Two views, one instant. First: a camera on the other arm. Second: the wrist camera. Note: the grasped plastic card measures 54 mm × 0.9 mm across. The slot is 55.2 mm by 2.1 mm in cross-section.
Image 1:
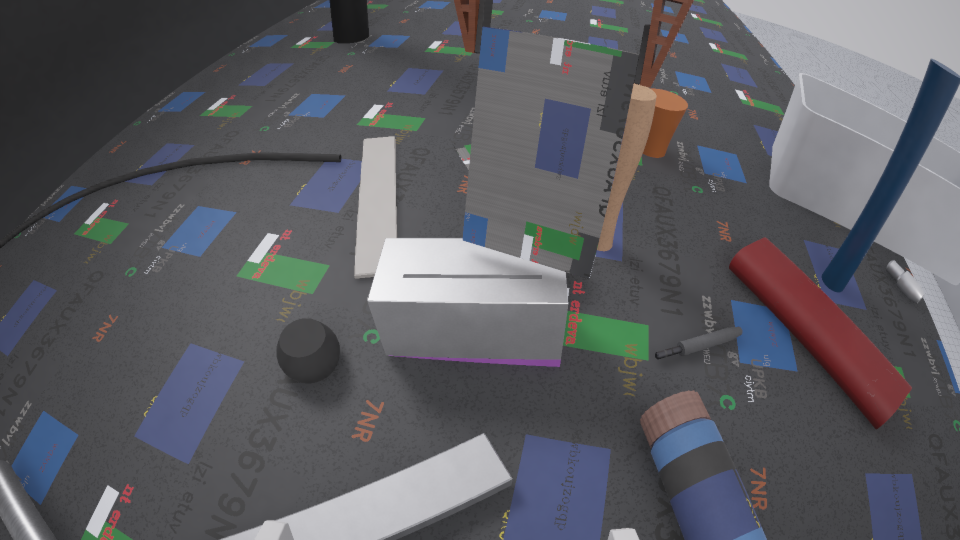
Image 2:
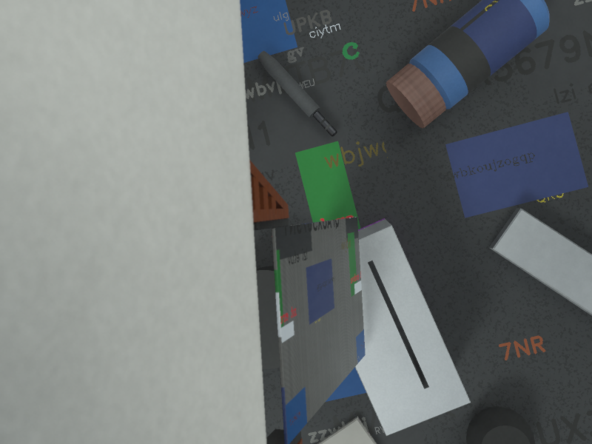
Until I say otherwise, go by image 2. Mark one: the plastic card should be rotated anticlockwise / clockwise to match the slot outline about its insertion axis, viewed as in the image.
anticlockwise
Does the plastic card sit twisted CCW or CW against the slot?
It sits twisted 20° CW.
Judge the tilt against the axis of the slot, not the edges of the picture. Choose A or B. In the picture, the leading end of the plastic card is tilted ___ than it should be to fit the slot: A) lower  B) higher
A
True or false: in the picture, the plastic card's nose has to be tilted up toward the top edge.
True
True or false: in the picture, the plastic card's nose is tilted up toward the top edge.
False
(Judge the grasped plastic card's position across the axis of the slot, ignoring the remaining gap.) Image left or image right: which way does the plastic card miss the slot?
Image left
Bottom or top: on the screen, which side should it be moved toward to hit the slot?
bottom
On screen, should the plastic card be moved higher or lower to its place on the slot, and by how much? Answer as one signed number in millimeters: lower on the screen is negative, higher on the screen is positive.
-15.8 mm
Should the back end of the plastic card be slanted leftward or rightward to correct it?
It should be slanted rightward.
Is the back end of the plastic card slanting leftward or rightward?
It slants leftward.
